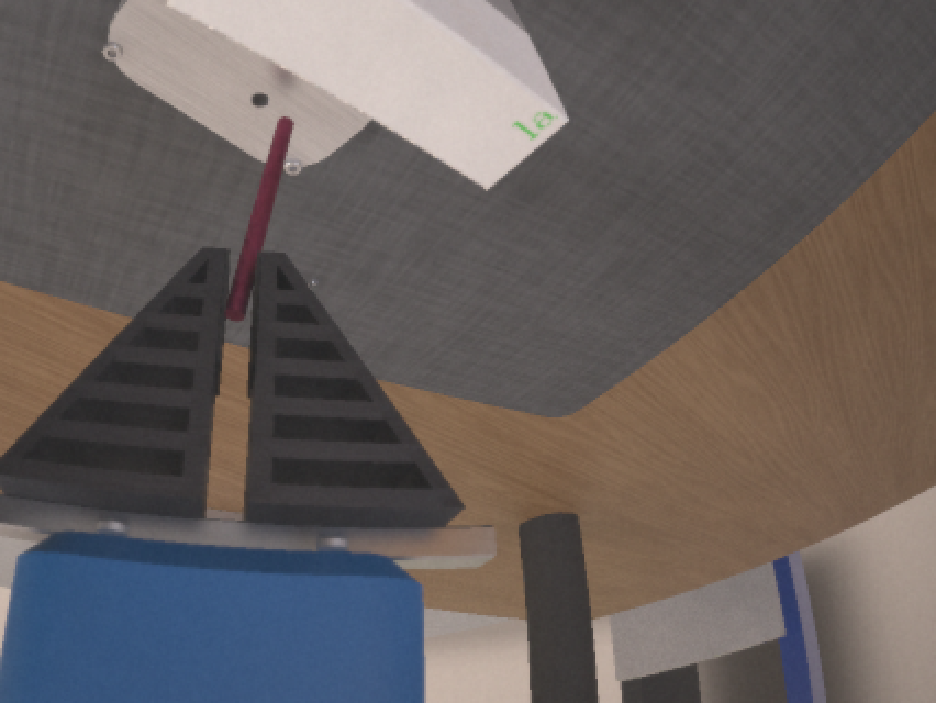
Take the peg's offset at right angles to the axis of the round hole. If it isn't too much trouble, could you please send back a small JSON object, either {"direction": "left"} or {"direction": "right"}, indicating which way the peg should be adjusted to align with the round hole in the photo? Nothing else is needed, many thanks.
{"direction": "left"}
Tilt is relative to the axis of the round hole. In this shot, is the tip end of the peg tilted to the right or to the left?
It's tilted to the right.
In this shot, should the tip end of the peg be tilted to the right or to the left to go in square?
It should be tilted to the left.
